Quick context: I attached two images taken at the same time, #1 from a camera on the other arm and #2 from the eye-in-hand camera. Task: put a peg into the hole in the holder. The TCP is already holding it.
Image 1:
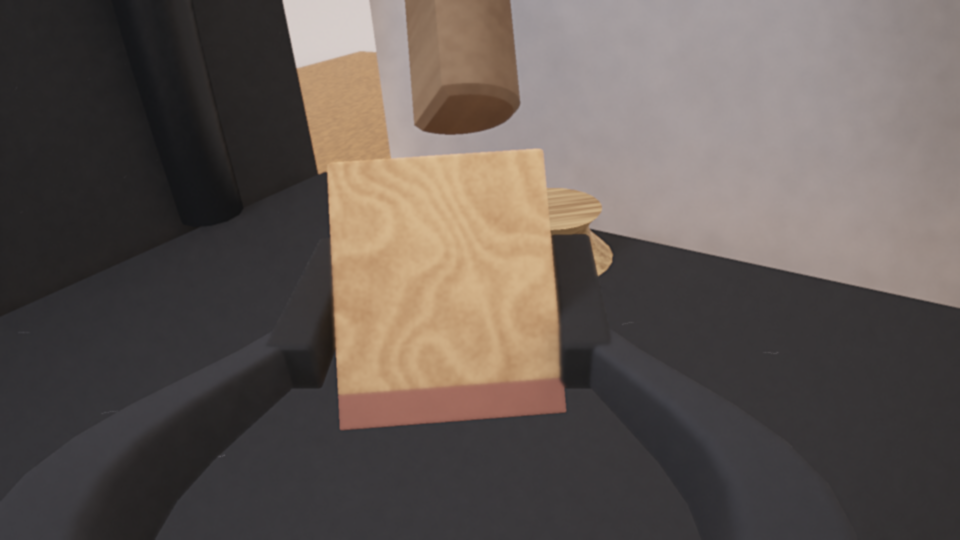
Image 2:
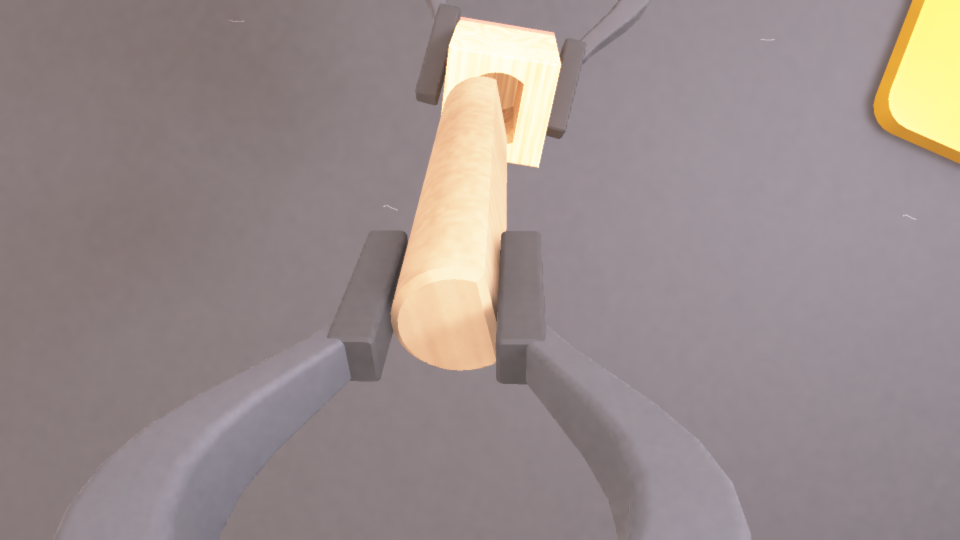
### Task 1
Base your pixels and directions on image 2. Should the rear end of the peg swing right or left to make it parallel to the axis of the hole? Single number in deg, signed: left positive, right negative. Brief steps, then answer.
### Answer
Tip at [480, 112]
50 mm back along its center line: [470, 206]
If it were straight, that would be at [467, 203]
The difference has a component of 2.9 px right
At about 5.22 px/mm, that's 2.9 / 5.22 = 0.6 mm
Its rear end leans asin(0.6 / 50) = 1° that way, so its tip points left
So: 1
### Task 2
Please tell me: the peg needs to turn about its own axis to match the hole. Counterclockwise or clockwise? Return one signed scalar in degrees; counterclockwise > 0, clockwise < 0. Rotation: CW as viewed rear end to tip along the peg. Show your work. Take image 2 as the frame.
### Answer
Across its tip, its midline runs from [456, 116] to [505, 108]
Matched to the hole, that would run from [456, 108] to [505, 116]
So it's rolled about 20° counterclockwise
So: -20
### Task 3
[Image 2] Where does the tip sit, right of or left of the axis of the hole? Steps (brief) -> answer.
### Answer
Tip at [480, 112], hole at [496, 110]
Gap along the axis ≈ 10.0 mm
Pushed straight in, it lands at [482, 99]
Its miss has a component of 14.4 px left
Scale that way ≈ 3.63 px/mm
Offset = 14.4 / 3.63 = 4.0 mm
So: left
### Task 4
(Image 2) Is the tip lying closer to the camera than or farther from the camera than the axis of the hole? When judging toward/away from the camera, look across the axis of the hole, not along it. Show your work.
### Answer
Image 2: tip at [480, 112], hole at [496, 110]
Image 1: tip at [460, 116], hole at [440, 182]
Let g be the gap along the axis, d the offset away from image 2's camera, and s the offset to the right in image 2
s ≈ -4.0 mm
In image 2 it looks 0.8 mm out along the axis: 0.33 g + 0.94 d + 0.03 s = 0.8
In image 1 it looks 10.3 mm out along the axis: 0.97 g - 0.25 d = 10.3
Solving: g = 10.0 mm, d = -2.5 mm
So: closer
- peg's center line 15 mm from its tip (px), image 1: [453, 28]
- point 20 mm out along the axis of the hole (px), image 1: [432, 64]
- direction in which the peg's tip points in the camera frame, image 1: [0.09, 0.99, -0.12]
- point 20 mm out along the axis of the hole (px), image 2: [493, 138]
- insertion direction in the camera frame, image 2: [0.05, -0.56, 0.82]
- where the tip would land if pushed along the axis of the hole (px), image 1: [465, 176]
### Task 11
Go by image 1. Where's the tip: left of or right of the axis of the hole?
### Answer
right
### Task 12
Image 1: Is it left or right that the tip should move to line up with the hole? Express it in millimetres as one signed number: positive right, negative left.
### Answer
-4.1
